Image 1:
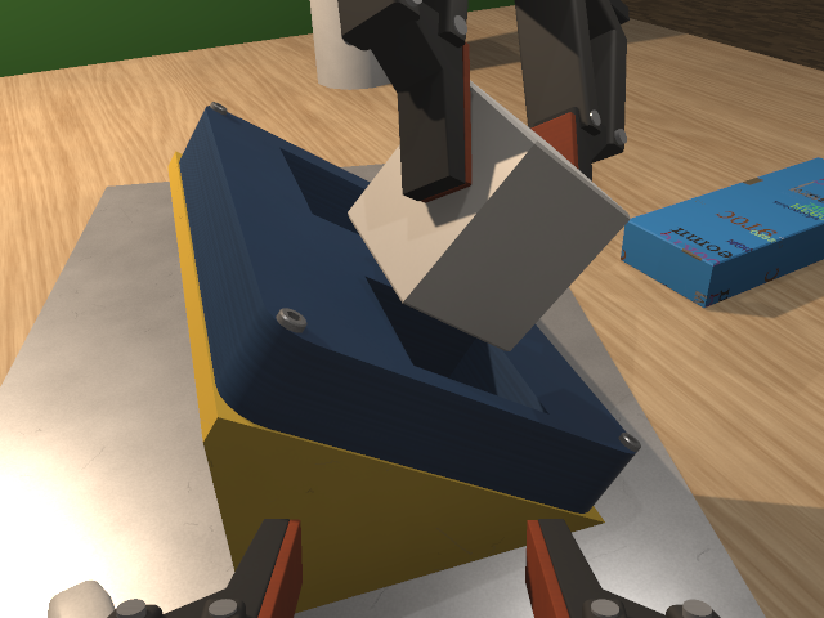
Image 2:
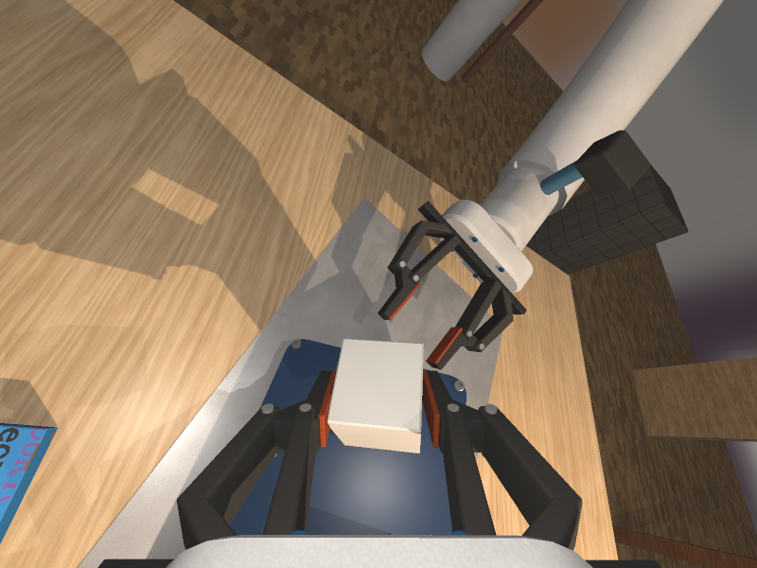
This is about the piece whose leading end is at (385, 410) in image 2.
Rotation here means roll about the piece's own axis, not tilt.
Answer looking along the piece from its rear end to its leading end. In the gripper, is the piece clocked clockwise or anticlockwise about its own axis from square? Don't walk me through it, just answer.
clockwise
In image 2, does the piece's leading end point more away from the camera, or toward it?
away
